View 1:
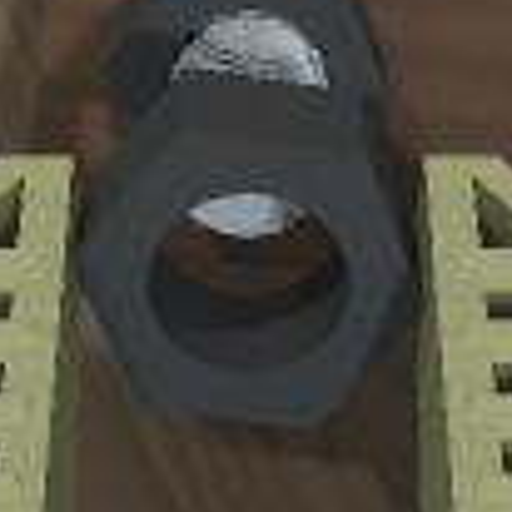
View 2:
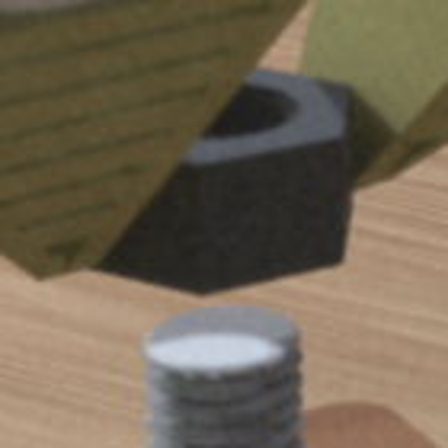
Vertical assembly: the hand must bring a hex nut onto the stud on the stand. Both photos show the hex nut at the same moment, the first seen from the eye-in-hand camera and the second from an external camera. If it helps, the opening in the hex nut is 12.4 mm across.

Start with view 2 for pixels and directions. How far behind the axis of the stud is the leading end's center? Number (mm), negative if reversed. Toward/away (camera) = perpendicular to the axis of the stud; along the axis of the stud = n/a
0.2
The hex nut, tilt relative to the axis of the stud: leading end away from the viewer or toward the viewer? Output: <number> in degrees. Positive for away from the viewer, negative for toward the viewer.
0
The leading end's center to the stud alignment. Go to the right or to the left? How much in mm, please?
Right, 0.1 mm
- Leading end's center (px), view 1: (248, 212)
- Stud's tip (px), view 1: (248, 165)
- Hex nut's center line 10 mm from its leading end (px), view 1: (248, 284)
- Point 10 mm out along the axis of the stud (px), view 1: (248, 230)
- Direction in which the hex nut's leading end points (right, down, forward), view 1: [0.00, -0.48, 0.88]
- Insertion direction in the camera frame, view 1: [0.00, -0.48, 0.88]
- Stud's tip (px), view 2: (222, 335)
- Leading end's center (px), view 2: (218, 238)
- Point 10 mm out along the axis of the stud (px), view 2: (219, 211)
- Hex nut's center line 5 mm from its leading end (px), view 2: (217, 176)
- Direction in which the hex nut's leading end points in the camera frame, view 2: [-0.03, 0.96, 0.26]
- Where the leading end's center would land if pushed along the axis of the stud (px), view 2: (221, 334)
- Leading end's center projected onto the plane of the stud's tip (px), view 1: (248, 162)
